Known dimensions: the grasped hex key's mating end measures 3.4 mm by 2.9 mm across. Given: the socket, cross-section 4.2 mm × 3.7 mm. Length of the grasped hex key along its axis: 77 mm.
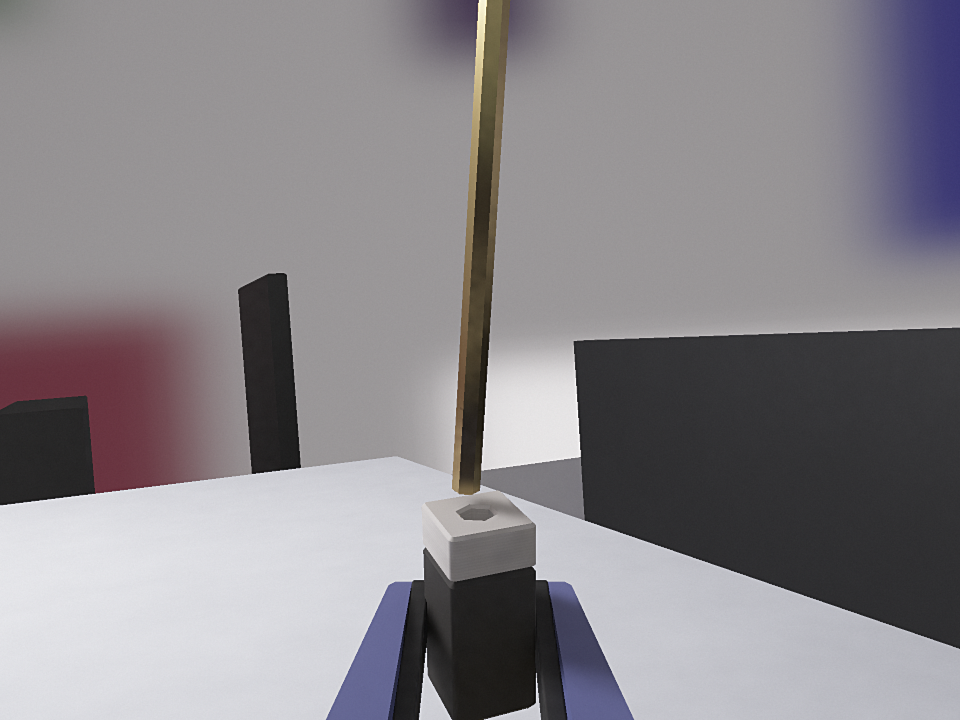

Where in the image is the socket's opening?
(477, 512)
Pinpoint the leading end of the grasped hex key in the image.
(465, 491)
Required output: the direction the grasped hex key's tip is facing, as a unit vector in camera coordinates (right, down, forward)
[-0.06, 0.98, 0.17]
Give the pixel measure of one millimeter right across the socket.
8.7
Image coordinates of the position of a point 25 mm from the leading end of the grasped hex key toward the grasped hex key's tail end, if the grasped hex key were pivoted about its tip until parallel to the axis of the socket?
(461, 283)
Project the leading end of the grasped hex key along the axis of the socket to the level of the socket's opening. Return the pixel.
(466, 500)
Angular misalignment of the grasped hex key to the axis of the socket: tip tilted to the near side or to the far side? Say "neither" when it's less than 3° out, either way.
near side
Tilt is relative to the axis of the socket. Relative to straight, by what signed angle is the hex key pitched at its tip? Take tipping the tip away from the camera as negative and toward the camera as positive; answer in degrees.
+3.7°
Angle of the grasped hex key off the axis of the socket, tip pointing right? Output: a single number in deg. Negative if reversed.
-4.4
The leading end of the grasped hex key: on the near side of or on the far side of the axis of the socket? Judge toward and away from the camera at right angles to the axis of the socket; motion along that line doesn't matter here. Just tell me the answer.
far side
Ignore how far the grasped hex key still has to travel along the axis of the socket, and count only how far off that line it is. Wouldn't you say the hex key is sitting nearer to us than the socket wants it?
No
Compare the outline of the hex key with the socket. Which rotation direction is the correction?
Clockwise
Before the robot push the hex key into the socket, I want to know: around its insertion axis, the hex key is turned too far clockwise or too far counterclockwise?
Too far counterclockwise
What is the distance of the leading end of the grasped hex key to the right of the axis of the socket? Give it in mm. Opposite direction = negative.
-1.3
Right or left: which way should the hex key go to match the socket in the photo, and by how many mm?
Right, 1.3 mm
